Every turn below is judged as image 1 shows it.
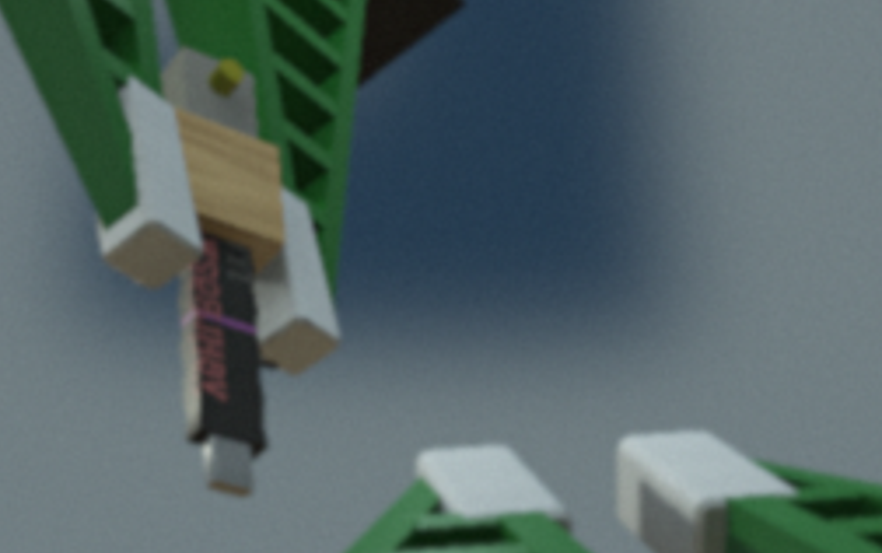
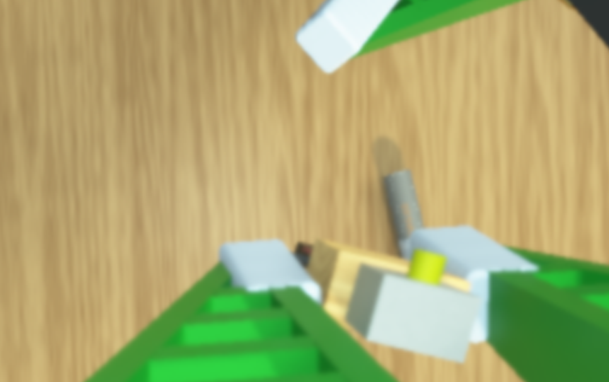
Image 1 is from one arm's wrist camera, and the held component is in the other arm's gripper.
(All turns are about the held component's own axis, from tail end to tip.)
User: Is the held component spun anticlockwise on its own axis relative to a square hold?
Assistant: yes
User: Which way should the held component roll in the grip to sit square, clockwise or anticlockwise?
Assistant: clockwise
